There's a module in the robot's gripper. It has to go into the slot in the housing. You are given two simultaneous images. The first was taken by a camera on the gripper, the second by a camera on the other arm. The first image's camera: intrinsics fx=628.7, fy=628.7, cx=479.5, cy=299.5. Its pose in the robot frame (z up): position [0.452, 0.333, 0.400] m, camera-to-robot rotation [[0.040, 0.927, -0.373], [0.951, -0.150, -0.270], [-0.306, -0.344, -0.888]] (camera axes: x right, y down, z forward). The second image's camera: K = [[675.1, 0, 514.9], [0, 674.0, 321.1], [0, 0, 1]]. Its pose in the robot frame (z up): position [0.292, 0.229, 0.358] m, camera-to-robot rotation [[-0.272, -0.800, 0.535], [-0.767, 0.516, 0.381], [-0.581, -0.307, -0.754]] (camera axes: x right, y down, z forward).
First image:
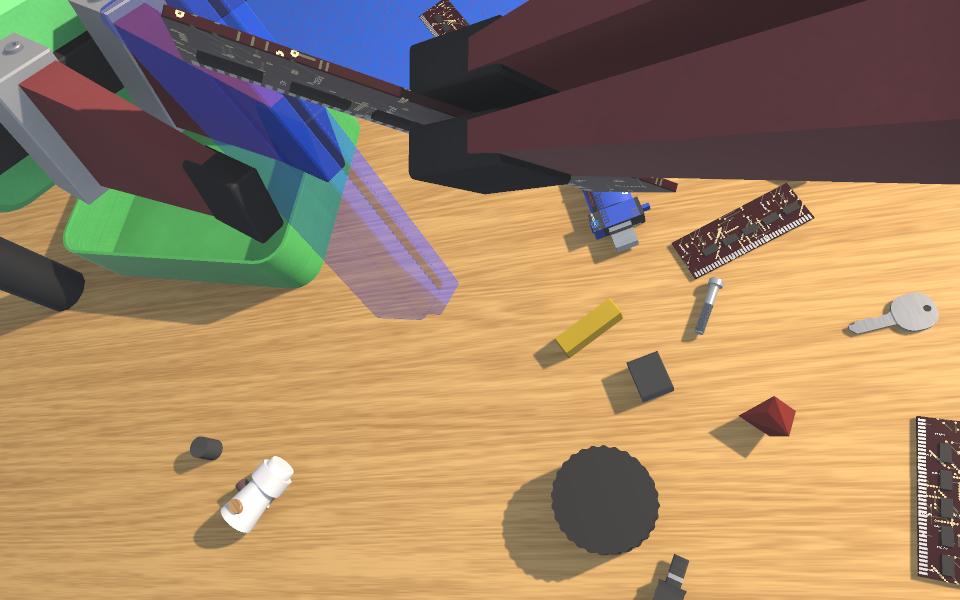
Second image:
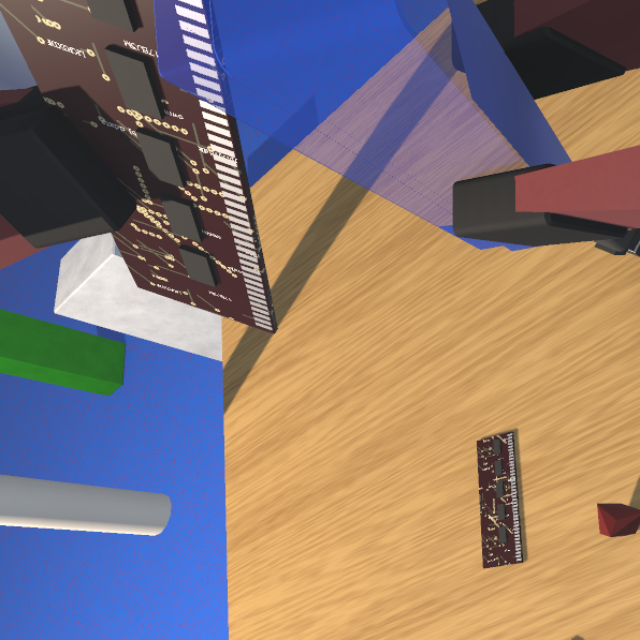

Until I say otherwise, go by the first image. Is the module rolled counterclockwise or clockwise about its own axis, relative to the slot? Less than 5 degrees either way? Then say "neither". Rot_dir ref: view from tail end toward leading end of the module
counterclockwise
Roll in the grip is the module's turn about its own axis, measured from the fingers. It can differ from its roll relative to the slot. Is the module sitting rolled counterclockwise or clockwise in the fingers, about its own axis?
clockwise
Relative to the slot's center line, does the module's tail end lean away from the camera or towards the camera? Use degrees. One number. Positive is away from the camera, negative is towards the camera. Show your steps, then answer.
If it were straight, the module would be seen about 46° from end-on
It's seen about 15° from end-on
Its tail end leans 46 - 15 = 31° towards the camera, so its leading end points away from the camera
Answer: -31
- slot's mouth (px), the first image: (343,163)
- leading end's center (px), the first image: (412,130)
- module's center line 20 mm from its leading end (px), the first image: (441,120)
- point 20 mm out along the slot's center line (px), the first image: (408,151)
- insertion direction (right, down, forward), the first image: [-0.77, -0.01, 0.63]
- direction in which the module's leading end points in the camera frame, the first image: [-0.34, -0.16, 0.93]
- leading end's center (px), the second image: (250,202)
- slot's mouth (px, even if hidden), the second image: (383,165)
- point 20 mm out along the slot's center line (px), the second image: (270,190)
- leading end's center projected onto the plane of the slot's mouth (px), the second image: (376,174)
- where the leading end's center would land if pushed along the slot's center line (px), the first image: (341,147)
